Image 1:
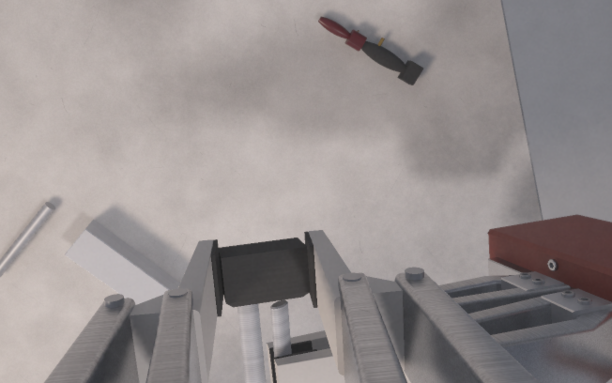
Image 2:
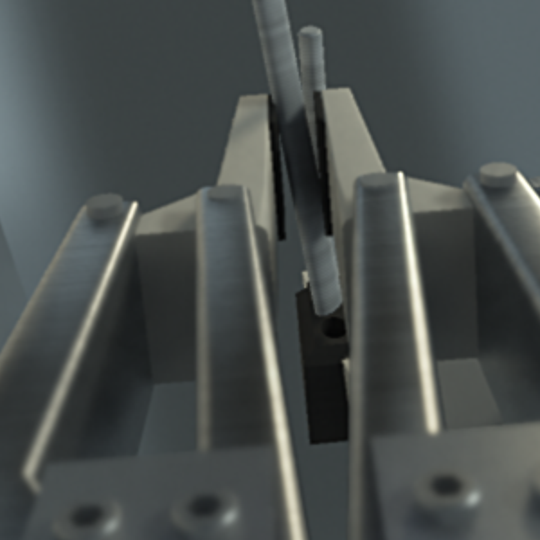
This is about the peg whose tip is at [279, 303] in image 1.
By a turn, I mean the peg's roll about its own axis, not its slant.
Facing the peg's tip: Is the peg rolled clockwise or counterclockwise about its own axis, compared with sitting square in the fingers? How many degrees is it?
30° counterclockwise

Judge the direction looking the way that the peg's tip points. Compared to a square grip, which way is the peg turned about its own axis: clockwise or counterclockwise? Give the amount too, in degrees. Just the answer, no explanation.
30° clockwise

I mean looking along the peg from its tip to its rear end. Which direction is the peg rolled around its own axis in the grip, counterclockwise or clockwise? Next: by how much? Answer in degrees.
30° counterclockwise
